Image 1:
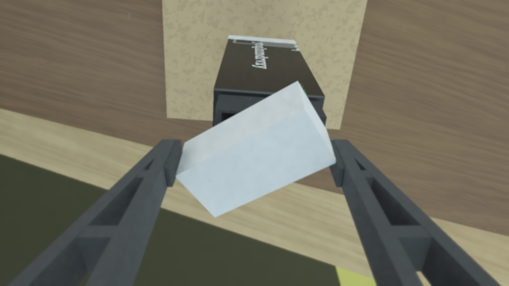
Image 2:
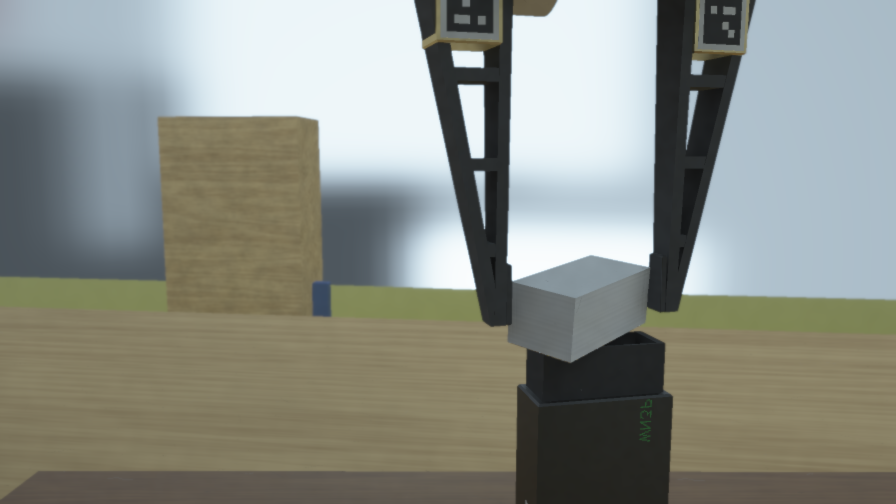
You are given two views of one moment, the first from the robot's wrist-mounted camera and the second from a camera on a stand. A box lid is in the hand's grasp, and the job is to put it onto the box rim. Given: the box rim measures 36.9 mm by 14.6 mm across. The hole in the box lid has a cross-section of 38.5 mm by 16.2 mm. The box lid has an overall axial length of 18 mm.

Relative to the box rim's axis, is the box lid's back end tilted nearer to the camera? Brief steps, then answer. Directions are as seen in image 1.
Leading end at (254, 135)
10 mm back along its center line: (254, 153)
If it were straight, that would be at (255, 150)
The difference has a component of 3.3 px further from the camera
At about 2.85 px/mm, that's 3.3 / 2.85 = 1.2 mm
Its back end leans asin(1.2 / 10) = 7° that way, so its leading end points nearer to the camera
Answer: no

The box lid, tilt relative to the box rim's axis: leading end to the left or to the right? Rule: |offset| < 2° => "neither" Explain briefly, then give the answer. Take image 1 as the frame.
Leading end at (254, 135)
10 mm back along its center line: (254, 153)
If it were straight, that would be at (255, 150)
The difference has a component of 0.6 px to the left
At about 3.27 px/mm, that's 0.6 / 3.27 = 0.2 mm
Its back end leans asin(0.2 / 10) = 1° that way, so its leading end points to the right
Answer: neither

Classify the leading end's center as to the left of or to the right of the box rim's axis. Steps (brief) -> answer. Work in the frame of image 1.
Leading end at (254, 135), box rim at (269, 133)
Gap along the axis ≈ 2.5 mm
Pushed straight on, it lands at (254, 132)
Its miss has a component of 14.5 px to the left
Scale that way ≈ 2.96 px/mm
Offset = 14.5 / 2.96 = 4.9 mm
Answer: left

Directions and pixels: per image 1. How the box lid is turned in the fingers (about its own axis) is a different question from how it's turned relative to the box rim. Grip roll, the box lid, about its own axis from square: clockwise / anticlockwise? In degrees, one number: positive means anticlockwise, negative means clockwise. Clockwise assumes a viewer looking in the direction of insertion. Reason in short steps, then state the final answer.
Across its leading end, its midline runs from (202, 162) to (312, 106)
Square in the fingers, that would run from (190, 135) to (318, 135)
So it's rolled about 32° anticlockwise
Answer: 32

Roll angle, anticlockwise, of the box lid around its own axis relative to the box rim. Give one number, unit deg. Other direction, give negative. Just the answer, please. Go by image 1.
36

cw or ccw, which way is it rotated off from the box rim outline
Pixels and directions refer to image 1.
ccw
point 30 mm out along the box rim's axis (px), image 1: (274, 183)
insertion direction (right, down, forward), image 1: [-0.01, -0.46, 0.89]
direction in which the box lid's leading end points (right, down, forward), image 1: [0.00, -0.56, 0.83]
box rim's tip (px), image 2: (595, 340)
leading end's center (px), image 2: (579, 332)
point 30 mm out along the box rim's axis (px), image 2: (598, 237)
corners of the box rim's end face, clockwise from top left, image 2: (526, 337), (640, 330), (665, 343), (543, 350)
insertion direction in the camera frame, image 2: [0.00, 0.99, 0.13]
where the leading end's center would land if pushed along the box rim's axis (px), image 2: (579, 341)

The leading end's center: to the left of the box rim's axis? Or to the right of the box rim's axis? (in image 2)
left

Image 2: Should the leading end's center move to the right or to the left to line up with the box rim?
right

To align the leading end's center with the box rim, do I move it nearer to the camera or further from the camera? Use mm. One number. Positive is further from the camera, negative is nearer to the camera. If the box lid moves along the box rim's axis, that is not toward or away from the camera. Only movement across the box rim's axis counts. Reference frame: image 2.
2.1

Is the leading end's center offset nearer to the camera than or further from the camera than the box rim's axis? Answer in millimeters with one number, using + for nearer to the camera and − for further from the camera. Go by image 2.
2.1

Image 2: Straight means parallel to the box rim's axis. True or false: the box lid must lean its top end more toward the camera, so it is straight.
False

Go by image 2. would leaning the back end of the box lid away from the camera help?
yes
